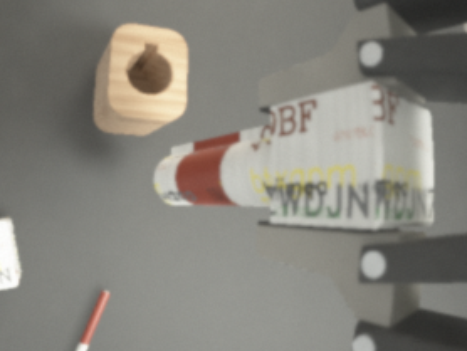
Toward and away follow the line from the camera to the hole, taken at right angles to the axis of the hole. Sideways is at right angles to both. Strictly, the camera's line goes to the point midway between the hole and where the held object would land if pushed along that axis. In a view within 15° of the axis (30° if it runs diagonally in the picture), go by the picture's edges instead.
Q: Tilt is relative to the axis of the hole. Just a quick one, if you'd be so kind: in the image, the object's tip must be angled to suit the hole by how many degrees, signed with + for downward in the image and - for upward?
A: +4°
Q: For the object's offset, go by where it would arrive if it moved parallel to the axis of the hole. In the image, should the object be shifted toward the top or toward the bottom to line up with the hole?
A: Toward the top
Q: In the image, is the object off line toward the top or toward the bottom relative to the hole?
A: Toward the bottom
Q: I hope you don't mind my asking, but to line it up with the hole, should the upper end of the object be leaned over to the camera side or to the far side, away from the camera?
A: Camera side
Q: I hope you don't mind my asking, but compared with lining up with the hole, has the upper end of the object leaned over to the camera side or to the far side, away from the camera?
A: Far side
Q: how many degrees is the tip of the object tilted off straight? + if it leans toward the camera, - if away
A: +8°
